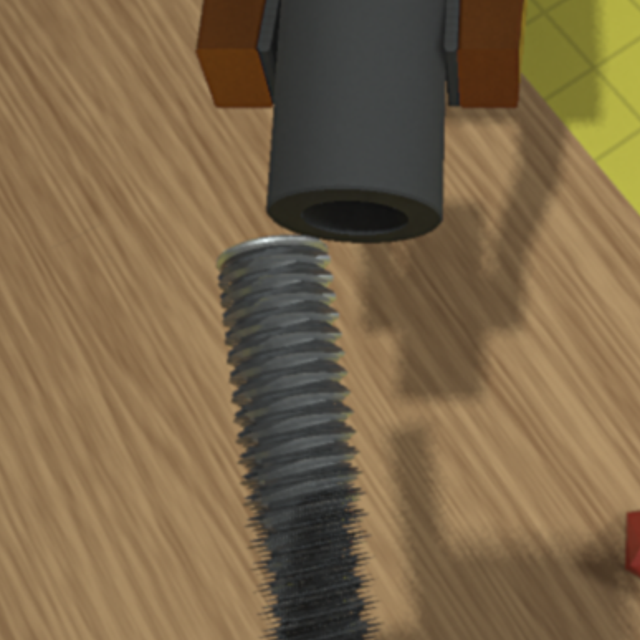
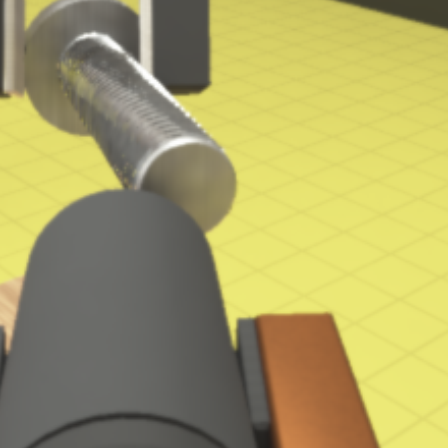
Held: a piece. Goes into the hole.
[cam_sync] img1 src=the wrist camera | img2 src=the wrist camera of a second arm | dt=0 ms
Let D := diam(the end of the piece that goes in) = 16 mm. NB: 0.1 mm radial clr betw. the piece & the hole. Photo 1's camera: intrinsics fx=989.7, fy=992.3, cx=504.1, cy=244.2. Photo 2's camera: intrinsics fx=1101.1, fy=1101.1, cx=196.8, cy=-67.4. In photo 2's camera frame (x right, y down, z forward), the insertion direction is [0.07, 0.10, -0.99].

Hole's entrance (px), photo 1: [355, 218]
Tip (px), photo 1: [272, 253]
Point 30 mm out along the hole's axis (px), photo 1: [346, 418]
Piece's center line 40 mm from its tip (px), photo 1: [311, 547]
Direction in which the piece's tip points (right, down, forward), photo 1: [-0.19, -0.94, 0.29]
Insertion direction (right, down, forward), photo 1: [0.00, -0.96, 0.29]
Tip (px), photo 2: [187, 190]
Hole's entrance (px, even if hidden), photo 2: [121, 280]
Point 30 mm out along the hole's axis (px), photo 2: [120, 205]
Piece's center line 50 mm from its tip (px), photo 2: [121, 104]
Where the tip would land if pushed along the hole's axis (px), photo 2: [191, 210]
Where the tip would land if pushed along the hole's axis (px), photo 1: [276, 196]

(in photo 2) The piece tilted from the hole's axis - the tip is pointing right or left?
Right

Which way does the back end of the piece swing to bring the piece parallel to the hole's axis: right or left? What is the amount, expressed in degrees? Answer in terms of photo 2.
Right, 11°

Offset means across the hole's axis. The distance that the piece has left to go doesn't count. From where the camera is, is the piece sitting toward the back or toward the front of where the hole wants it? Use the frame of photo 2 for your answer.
front

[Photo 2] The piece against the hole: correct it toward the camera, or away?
away

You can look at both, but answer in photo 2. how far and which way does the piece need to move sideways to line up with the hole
10.6 mm left

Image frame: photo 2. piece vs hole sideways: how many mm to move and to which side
10.6 mm, left

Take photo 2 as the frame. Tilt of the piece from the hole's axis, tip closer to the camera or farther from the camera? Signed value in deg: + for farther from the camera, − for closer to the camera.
1
